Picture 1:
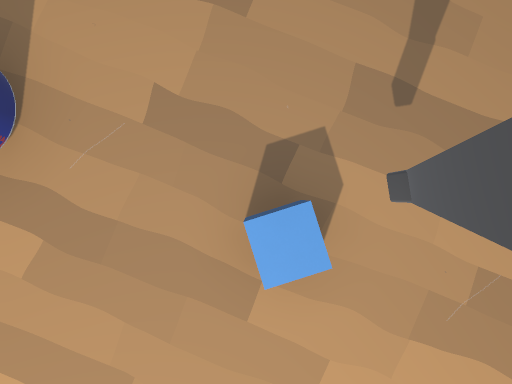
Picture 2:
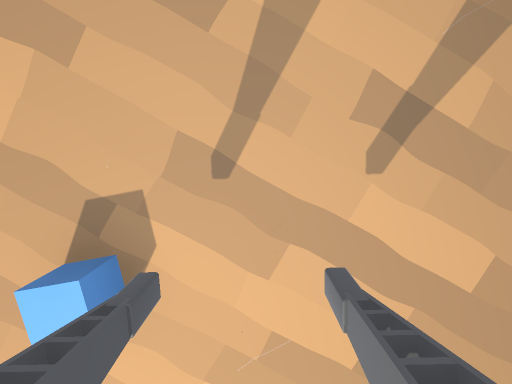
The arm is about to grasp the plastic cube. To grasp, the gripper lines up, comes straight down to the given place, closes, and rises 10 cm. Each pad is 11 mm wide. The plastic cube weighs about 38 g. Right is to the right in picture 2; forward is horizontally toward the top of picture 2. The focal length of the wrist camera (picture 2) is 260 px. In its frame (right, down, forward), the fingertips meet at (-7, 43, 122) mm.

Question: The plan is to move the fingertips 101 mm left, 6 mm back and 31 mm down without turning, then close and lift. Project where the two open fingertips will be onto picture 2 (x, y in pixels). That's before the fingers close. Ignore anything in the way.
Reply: (11, 267) and (139, 264)

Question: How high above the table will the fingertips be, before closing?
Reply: 12 mm

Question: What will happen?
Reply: It's held firmly, and lifts cleanly.

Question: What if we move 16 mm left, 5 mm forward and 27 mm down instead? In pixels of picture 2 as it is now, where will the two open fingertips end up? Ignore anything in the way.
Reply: (149, 253) and (284, 249)

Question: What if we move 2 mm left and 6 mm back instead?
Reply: (156, 297) and (319, 293)

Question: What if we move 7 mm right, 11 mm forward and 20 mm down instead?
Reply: (186, 247) and (329, 243)

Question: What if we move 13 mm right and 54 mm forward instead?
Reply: (182, 170) and (358, 164)

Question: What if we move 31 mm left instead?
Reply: (94, 285) and (256, 281)

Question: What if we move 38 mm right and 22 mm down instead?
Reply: (243, 266) and (384, 262)
